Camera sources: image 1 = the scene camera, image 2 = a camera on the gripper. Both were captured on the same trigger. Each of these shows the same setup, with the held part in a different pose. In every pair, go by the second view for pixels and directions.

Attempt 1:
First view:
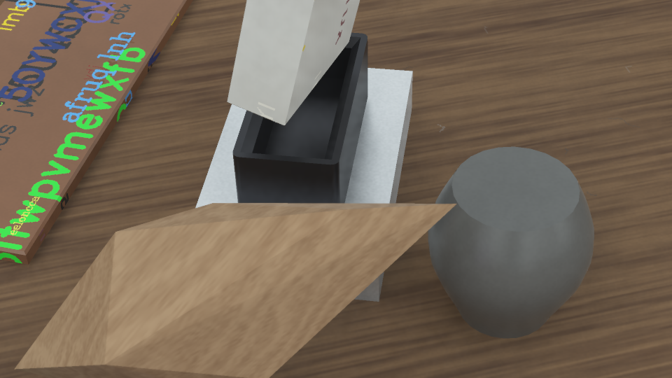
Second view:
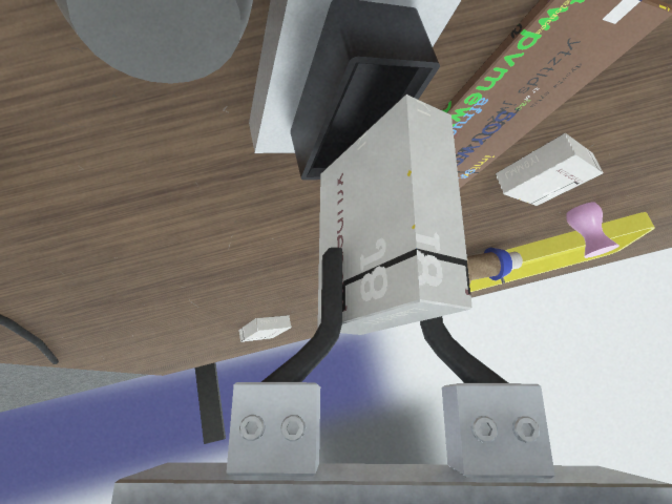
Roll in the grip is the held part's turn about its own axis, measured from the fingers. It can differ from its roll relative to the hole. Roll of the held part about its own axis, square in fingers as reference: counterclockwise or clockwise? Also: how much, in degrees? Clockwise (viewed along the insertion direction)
clockwise, 31°
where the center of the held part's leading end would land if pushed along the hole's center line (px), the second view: [371, 124]

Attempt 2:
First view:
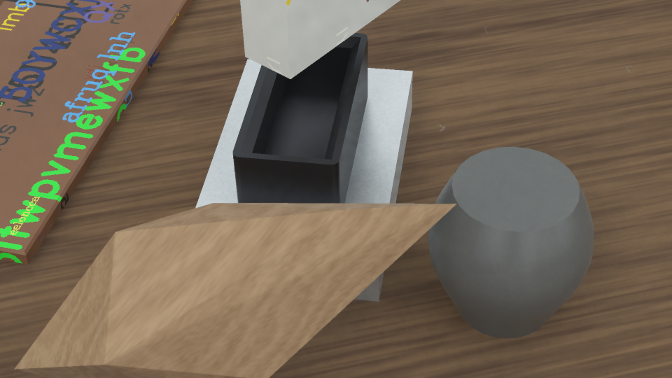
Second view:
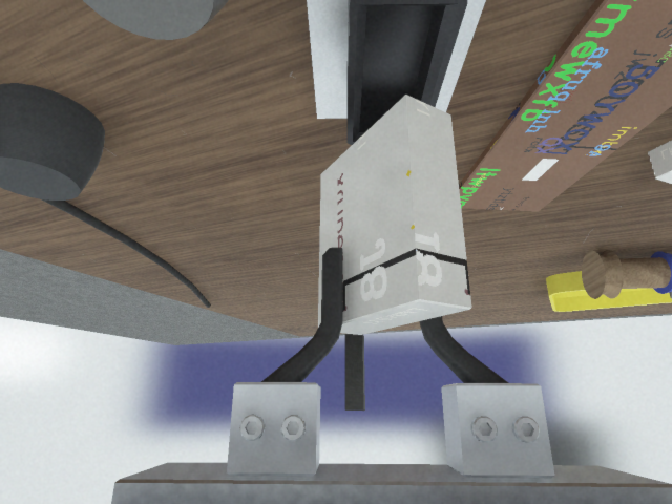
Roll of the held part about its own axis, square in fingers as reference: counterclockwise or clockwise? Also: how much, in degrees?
clockwise, 31°
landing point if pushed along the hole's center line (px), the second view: [377, 114]

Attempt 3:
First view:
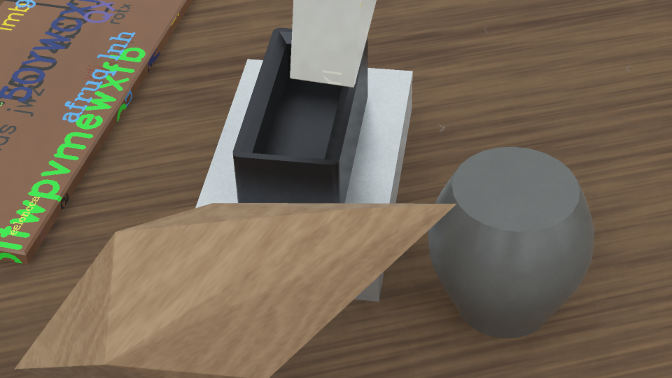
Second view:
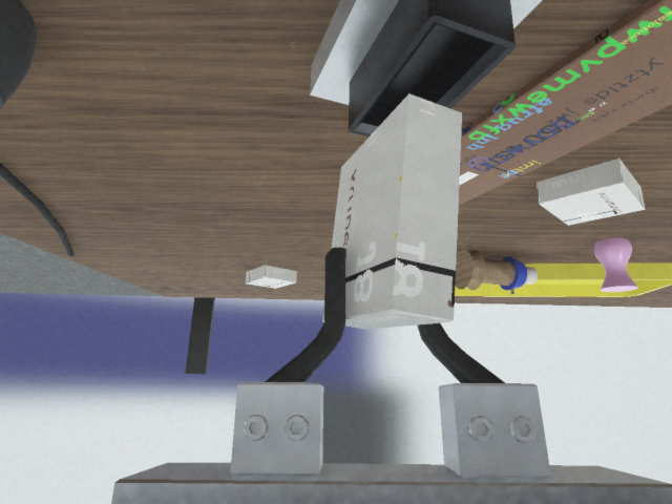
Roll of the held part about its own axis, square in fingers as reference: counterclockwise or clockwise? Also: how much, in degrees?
clockwise, 22°
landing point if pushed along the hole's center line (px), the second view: [392, 89]
